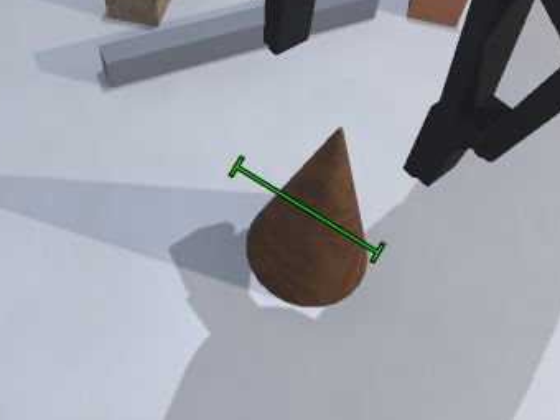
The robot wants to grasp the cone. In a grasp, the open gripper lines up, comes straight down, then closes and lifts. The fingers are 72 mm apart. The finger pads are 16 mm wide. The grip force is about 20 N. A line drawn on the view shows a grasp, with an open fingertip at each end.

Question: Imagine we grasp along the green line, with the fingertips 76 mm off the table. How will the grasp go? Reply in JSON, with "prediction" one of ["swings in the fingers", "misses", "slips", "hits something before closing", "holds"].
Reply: {"prediction": "misses"}
